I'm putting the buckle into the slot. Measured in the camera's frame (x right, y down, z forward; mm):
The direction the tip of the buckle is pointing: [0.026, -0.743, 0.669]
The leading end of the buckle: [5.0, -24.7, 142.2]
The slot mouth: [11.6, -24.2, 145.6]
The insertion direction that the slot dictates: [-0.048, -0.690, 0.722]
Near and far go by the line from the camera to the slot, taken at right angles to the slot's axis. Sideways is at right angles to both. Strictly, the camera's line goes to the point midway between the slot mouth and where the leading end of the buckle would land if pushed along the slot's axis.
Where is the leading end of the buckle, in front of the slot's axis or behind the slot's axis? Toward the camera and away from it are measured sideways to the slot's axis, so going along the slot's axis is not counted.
in front

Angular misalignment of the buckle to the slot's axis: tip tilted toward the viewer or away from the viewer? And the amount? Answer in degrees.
3 degrees toward

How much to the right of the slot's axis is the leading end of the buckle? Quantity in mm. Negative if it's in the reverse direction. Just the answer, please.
-6

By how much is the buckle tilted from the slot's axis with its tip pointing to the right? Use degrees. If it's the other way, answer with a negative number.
5
